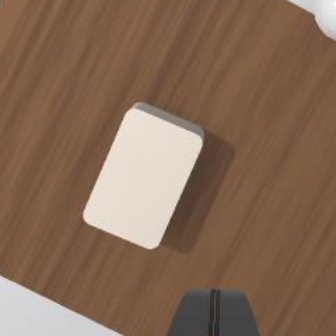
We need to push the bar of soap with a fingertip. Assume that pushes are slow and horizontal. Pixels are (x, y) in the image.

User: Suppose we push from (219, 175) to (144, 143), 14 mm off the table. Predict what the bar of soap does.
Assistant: It slides, and turns counterclockwise by about 40° (seen from above).
